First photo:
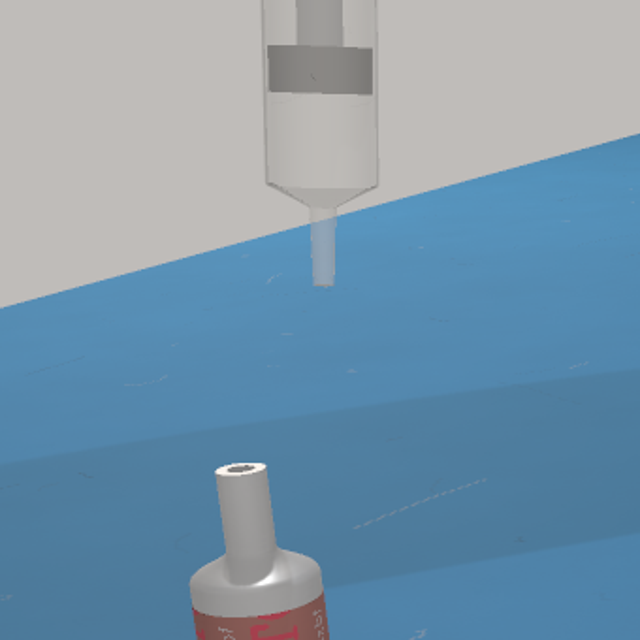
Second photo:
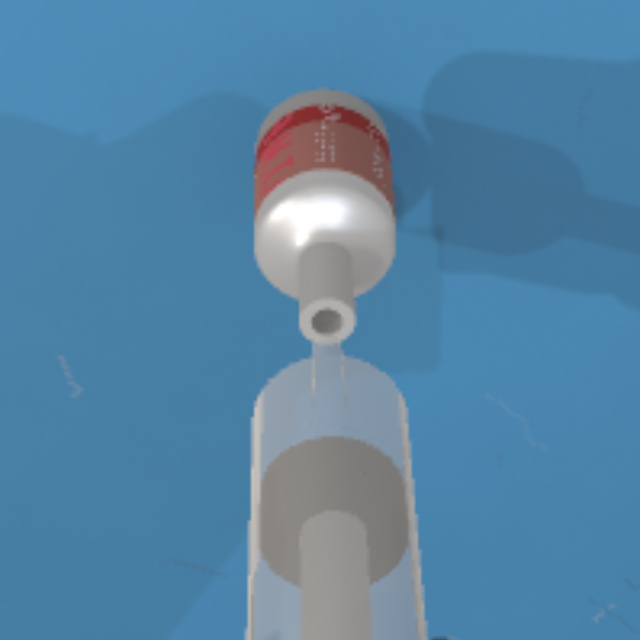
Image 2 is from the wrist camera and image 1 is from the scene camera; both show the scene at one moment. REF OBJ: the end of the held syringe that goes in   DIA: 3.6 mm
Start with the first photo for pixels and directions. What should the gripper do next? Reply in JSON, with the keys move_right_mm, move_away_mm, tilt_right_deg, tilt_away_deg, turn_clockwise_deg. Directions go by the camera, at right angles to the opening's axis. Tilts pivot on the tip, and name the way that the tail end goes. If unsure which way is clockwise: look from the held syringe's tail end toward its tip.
{"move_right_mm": -14.6, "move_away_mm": -5.4, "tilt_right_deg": -6, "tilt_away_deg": -2, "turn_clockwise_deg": 0}
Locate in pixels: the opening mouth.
(240, 468)
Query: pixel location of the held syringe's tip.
(323, 285)
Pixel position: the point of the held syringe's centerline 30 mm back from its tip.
(320, 60)
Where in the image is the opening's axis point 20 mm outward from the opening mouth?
(221, 326)
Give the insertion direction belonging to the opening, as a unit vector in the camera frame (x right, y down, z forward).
[0.06, 0.94, 0.34]
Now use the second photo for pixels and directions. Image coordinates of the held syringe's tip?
(327, 345)
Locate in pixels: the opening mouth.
(327, 321)
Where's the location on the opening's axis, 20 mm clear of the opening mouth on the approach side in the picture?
(330, 431)
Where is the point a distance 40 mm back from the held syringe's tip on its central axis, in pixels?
(335, 596)
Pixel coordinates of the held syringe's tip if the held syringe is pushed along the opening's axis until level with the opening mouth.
(324, 215)
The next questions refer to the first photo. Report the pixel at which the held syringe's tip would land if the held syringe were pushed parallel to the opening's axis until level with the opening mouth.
(342, 449)
